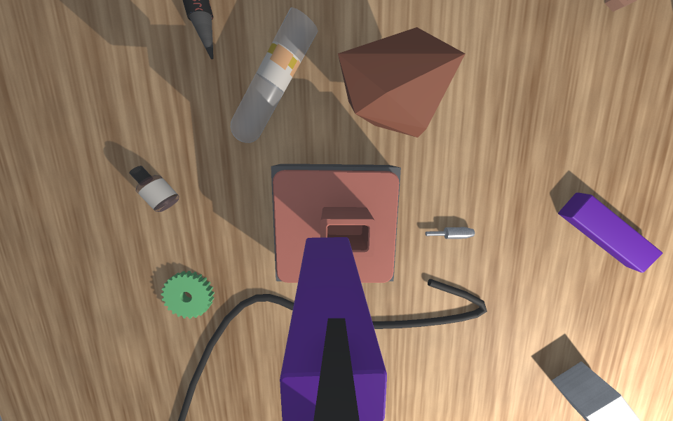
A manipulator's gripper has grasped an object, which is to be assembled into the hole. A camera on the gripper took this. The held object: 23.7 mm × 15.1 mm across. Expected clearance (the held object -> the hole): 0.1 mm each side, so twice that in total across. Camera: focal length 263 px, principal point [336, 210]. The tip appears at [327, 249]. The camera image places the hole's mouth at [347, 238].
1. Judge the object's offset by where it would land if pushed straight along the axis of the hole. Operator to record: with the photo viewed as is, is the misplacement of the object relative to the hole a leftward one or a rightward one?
Leftward

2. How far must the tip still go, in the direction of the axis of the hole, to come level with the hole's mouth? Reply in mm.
7 mm

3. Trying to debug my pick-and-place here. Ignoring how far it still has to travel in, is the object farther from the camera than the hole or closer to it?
Farther

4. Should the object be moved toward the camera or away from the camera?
toward the camera

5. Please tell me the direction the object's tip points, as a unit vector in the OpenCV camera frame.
[-0.05, -0.23, 0.97]

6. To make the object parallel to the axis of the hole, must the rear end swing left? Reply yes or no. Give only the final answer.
Yes

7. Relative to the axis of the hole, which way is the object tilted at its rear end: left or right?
Right

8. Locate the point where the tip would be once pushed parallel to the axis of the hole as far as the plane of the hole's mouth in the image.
[327, 245]

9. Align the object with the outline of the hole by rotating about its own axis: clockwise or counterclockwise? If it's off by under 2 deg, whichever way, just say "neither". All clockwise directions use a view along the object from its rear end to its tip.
neither

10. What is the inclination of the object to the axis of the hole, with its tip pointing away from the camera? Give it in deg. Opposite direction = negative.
-0.8

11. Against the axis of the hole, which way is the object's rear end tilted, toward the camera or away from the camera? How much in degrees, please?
Away, 0.8 deg

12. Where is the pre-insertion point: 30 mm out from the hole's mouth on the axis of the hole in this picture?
[351, 258]
